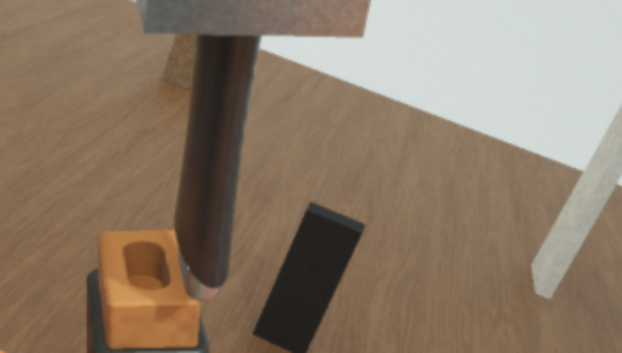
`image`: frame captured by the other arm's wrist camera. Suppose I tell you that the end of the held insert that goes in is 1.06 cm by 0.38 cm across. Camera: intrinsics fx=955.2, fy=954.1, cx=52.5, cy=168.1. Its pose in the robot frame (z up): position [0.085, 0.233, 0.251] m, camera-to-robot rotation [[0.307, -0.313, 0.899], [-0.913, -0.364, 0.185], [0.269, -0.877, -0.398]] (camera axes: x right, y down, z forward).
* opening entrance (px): (146, 263)
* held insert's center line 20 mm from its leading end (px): (214, 129)
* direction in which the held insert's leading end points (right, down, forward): [-0.03, 0.87, 0.50]
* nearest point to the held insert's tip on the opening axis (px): (146, 259)
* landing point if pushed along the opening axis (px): (196, 278)
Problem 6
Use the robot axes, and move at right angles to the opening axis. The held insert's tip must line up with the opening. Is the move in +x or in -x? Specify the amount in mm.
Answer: 1.8 mm +x
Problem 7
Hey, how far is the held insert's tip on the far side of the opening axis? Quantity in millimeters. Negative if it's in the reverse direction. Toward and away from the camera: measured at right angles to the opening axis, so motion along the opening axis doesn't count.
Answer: -2.9
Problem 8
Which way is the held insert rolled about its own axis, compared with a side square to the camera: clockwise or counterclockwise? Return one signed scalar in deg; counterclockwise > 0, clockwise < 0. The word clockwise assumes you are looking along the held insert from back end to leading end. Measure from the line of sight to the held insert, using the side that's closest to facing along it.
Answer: +12
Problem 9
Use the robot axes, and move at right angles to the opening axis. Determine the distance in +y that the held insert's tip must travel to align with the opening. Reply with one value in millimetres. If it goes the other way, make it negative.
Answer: +6.5
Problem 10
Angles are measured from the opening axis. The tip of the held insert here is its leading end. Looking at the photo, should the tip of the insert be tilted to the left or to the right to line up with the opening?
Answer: To the right.
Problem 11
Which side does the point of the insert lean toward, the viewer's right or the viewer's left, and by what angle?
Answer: The viewer's left, 3°
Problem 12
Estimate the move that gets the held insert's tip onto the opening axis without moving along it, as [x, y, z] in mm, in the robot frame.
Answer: [1.8, 6.5, -1.6]
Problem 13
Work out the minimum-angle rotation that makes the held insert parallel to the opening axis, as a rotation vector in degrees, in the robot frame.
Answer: [-3, 3, -1]
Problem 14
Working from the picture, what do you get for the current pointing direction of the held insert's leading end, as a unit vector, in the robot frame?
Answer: [0.16, -0.20, -0.97]
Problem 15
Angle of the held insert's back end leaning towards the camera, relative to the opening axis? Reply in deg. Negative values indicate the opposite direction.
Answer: +4
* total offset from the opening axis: 6.9 mm
